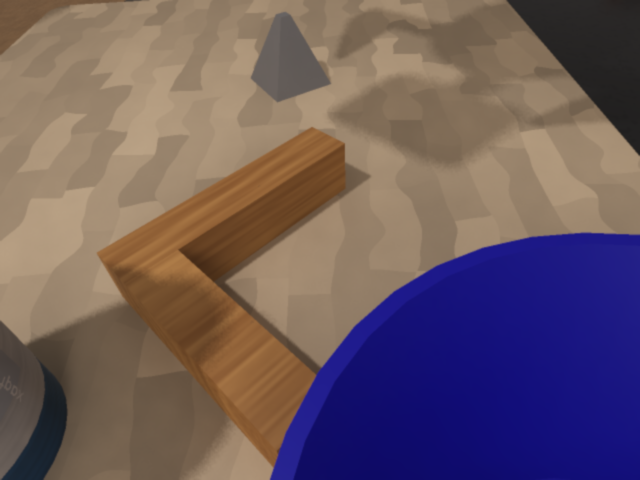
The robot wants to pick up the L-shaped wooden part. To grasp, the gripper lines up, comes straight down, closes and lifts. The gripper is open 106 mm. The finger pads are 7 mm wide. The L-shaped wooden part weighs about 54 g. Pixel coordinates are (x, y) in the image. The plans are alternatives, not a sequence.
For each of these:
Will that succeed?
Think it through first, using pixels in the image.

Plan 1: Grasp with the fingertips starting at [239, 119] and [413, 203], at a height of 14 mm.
Way in: clear.
The fingers overlap it by 11 mm from their tips.
Width at the pads: 19 mm
Once gripped, the pads press on it head-on.
Weight: about 54 g
Center of mass: [235, 264], 69 mm horizontally from the middle of where it's gripped
The pads can hold that.
Answer: Yes

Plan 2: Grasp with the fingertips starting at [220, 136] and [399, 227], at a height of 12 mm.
Way in: clear.
The fingers overlap it by 13 mm from their tips.
Width at the pads: 20 mm
Once gripped, the pads press on it head-on.
Weight: about 54 g
Center of mass: [235, 264], 55 mm horizontally from the middle of where it's gripped
The pads can hold that.
Answer: Yes
